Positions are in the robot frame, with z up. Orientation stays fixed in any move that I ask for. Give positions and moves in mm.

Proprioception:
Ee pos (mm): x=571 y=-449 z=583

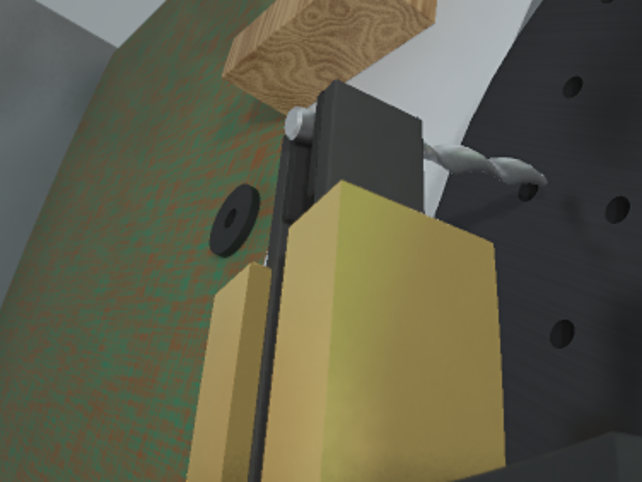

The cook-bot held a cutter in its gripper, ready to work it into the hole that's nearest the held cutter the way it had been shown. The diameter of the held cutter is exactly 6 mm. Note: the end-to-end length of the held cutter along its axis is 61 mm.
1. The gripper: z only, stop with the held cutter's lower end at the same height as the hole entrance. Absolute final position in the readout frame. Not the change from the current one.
x=571 y=-449 z=577
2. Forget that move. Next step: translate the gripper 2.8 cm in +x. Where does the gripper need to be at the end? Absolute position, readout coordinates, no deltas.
x=599 y=-449 z=583
